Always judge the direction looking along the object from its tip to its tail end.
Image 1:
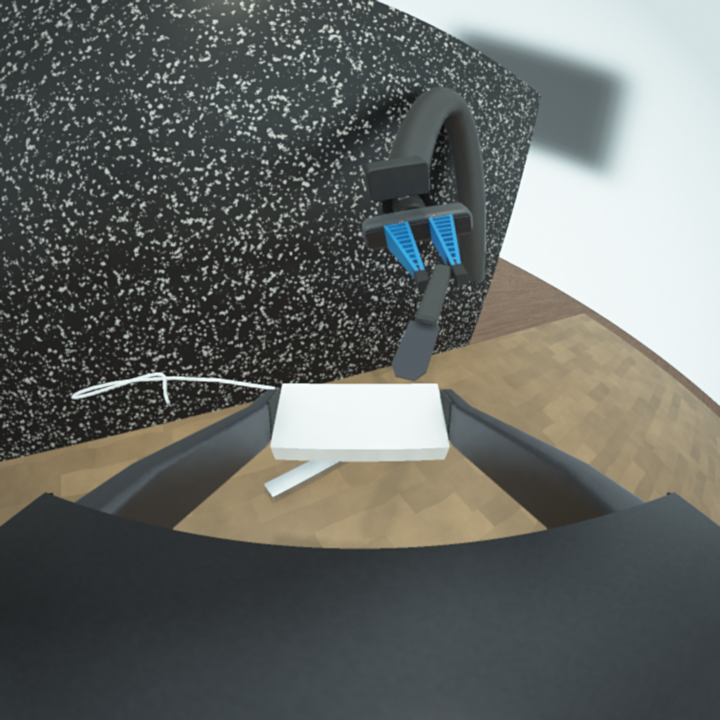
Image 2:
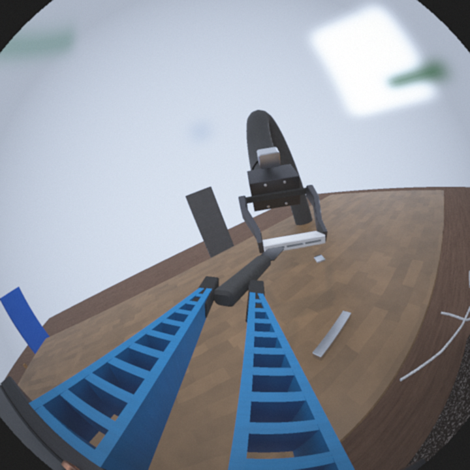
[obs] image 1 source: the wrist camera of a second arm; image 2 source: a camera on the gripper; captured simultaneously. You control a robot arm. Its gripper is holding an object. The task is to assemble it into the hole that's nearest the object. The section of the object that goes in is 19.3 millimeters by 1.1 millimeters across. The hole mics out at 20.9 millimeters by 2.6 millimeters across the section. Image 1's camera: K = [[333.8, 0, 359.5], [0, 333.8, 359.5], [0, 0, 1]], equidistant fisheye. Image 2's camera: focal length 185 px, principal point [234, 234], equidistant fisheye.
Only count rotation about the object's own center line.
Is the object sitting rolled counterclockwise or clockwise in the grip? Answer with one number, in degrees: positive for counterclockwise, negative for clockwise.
-12
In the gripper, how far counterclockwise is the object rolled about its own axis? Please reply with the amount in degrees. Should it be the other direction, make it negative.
-12
